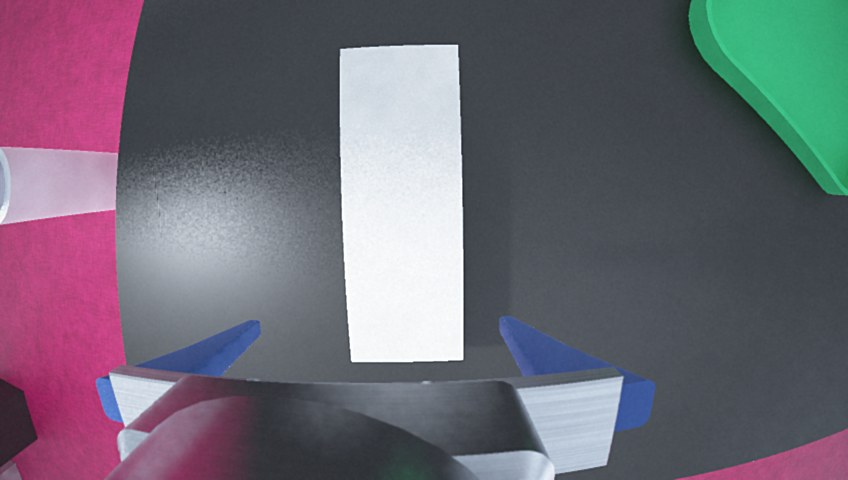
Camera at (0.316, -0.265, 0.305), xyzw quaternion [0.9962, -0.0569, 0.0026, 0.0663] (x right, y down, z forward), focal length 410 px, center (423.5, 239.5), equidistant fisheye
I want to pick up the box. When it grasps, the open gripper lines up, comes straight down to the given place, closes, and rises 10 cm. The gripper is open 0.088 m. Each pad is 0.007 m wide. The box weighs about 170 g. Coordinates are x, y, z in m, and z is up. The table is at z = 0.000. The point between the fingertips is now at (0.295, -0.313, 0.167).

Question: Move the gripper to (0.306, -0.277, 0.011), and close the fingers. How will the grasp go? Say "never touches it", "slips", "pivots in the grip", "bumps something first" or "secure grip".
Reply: secure grip

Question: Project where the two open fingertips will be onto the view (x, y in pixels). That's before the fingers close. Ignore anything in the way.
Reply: (346, 205) and (467, 202)
